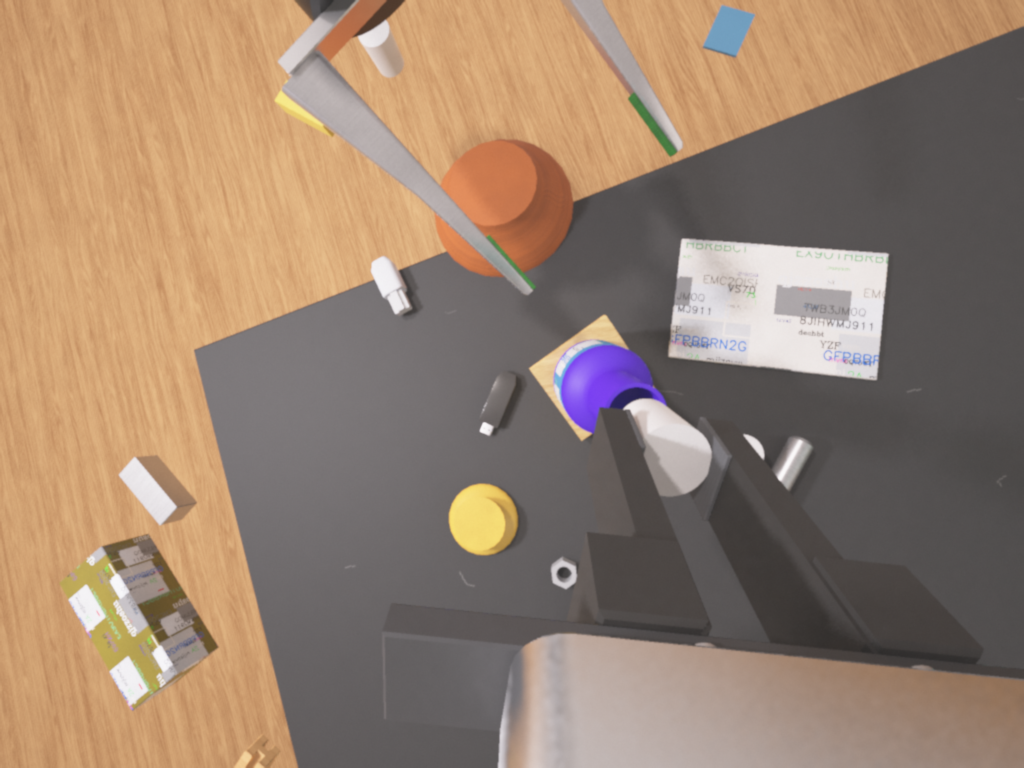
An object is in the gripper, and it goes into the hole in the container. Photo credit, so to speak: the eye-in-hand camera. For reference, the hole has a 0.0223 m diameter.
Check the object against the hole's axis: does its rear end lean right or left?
left

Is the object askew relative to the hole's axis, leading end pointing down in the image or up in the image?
up

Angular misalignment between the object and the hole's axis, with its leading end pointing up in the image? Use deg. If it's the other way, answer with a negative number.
3

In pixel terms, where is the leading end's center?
(644, 426)

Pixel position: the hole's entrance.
(635, 414)

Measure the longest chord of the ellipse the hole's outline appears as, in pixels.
56

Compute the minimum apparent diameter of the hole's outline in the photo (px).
52

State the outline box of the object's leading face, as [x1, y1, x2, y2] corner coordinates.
[616, 398, 673, 452]

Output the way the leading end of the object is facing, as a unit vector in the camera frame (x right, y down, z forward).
[0.02, -0.24, 0.97]

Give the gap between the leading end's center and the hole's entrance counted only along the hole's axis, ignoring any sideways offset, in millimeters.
16.3

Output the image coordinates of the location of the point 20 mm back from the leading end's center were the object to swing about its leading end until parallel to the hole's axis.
(664, 443)

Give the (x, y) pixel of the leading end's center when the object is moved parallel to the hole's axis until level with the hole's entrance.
(631, 414)

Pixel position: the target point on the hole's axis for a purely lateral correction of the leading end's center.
(648, 425)

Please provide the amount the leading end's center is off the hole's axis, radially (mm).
1.5
